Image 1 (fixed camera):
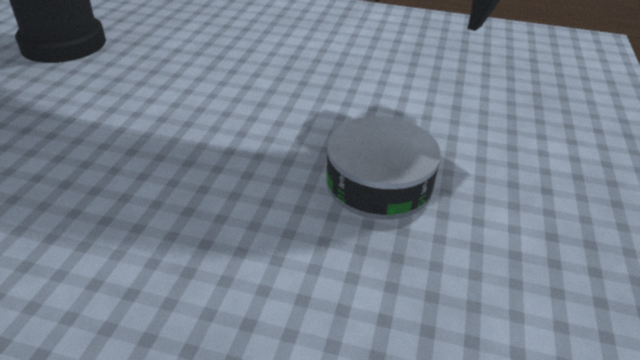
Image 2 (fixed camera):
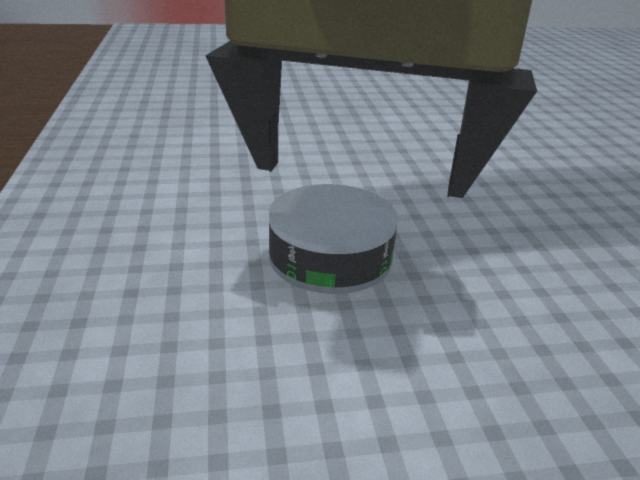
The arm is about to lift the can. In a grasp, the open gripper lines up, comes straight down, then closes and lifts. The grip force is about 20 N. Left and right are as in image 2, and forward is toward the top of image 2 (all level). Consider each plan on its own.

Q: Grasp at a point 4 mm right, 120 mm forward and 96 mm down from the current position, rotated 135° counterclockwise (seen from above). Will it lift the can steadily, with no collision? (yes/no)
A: no

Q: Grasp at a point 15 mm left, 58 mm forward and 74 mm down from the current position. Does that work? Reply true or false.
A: false

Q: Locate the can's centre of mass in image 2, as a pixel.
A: (331, 235)

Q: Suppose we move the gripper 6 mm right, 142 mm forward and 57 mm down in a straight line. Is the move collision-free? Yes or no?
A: Yes
